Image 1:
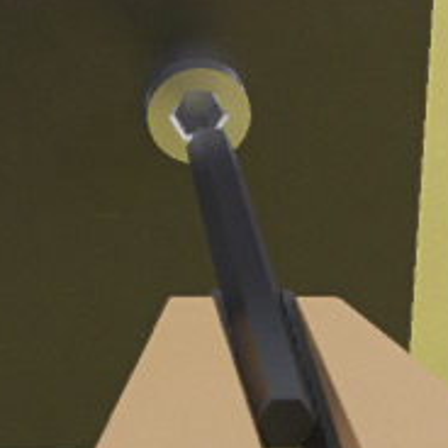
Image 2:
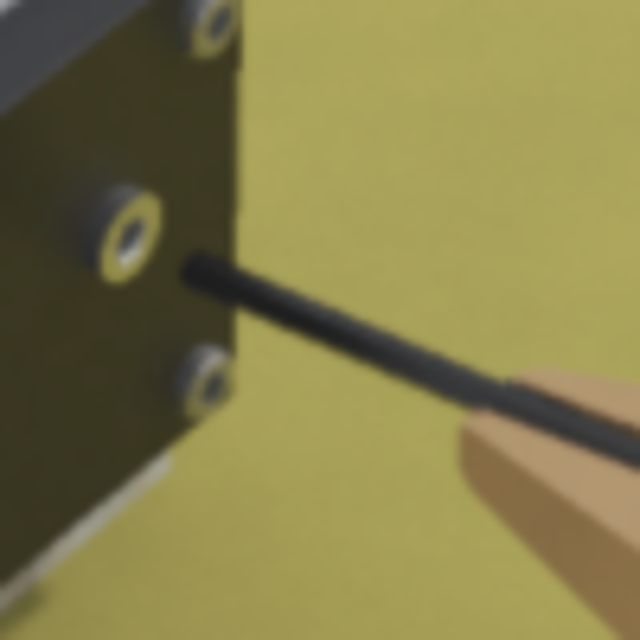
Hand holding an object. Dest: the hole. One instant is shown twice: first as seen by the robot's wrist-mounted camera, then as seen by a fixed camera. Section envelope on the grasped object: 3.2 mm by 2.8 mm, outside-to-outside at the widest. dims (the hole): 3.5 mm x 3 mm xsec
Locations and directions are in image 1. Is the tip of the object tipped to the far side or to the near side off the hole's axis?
far side
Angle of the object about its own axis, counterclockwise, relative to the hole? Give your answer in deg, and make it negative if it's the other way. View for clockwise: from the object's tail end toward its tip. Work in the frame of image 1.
0.0
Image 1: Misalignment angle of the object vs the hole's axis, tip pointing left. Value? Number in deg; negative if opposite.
-0.1
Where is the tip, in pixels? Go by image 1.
(209,147)
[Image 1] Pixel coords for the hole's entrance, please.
(199,116)
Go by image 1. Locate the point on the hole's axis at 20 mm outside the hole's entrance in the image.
(234,242)
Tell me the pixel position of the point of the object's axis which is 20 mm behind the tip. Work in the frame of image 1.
(237,249)
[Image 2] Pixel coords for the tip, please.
(190,267)
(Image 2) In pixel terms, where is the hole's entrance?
(131,238)
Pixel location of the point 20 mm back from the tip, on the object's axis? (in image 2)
(400,359)
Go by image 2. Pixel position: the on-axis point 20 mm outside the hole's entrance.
(345,347)
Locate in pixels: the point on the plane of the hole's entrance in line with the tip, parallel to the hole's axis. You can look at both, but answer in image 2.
(132,238)
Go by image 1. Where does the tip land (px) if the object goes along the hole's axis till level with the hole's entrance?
(200,116)
